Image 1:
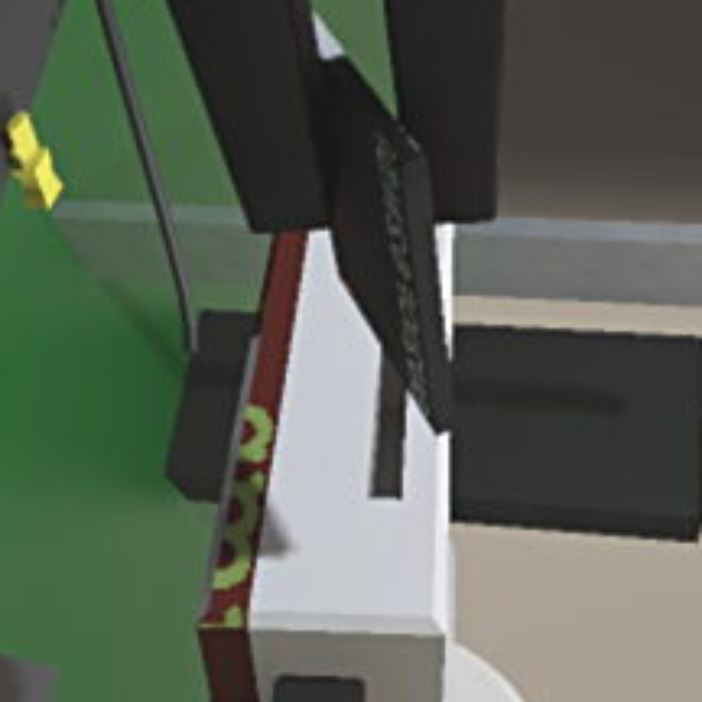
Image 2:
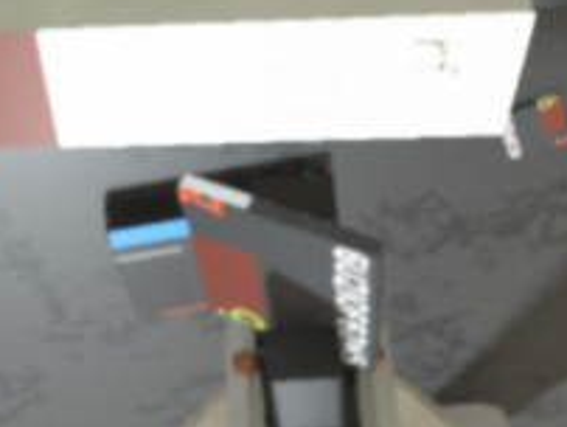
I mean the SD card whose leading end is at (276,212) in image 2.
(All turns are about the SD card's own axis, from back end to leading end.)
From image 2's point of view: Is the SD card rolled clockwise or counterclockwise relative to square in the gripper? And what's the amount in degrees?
26.4 degrees clockwise

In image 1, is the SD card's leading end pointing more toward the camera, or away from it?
away

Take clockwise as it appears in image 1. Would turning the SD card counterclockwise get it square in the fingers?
no

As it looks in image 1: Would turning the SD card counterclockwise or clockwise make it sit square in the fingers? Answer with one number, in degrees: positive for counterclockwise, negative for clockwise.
-26.4

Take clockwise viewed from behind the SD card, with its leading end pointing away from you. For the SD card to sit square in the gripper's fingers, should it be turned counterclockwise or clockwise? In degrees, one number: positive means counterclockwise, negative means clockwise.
-26.4
